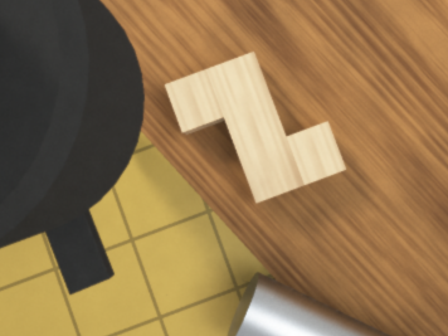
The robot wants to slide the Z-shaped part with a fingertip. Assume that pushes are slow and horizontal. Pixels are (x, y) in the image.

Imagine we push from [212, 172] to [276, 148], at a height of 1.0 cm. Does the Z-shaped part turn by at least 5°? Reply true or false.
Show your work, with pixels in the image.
In the image, it goes mostly right.
The center of mass is at [254, 128].
The push's line passes below the center of mass.
Pushing right, below the center of mass, turns it counterclockwise.
Answer: true
